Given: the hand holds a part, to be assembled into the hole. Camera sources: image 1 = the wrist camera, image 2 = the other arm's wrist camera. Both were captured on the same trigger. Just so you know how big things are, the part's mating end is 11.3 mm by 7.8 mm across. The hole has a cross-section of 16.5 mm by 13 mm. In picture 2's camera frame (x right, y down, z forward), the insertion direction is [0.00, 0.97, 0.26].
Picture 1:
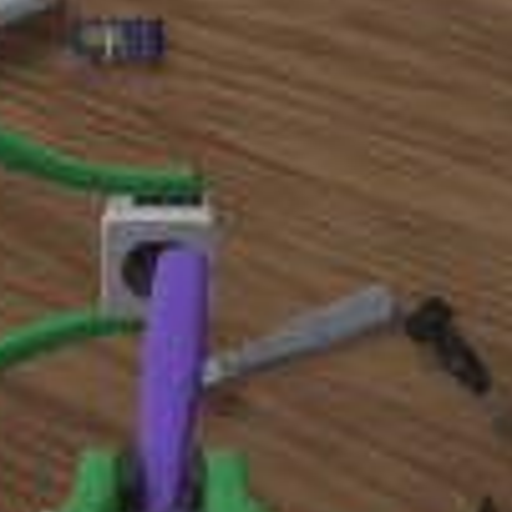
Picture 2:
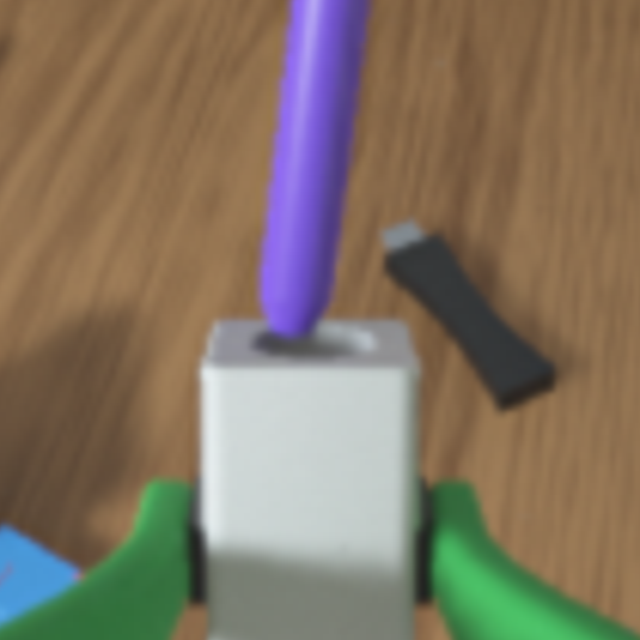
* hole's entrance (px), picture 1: [159, 270]
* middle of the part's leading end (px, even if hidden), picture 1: [183, 261]
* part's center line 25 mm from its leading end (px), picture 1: [179, 297]
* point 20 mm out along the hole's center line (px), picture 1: [159, 288]
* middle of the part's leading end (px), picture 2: [292, 327]
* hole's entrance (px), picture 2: [312, 341]
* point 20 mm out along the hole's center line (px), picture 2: [312, 156]
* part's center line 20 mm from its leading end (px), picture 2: [313, 150]
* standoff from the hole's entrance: 0.5 mm
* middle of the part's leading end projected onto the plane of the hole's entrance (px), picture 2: [292, 332]
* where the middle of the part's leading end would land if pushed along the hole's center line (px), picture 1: [183, 260]
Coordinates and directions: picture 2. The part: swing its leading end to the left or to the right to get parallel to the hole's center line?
right
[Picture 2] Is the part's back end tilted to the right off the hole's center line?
yes
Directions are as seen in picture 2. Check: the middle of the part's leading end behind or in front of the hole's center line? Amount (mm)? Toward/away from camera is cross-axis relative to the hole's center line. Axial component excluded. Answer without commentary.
5.0 mm behind
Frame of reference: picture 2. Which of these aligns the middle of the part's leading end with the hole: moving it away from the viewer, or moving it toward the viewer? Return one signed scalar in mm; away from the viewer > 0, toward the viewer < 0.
-5.0
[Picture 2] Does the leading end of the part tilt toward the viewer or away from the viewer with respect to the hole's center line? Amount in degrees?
2.2° away
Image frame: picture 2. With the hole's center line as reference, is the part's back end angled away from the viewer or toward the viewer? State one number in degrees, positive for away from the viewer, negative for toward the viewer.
-2.2
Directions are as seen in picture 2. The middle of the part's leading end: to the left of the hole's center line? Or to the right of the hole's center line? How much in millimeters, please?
2.2 mm left
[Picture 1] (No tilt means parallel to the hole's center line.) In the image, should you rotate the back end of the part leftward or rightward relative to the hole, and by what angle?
Rightward, 2.2°
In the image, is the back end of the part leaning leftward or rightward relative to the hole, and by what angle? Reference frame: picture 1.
Leftward, 2.2°
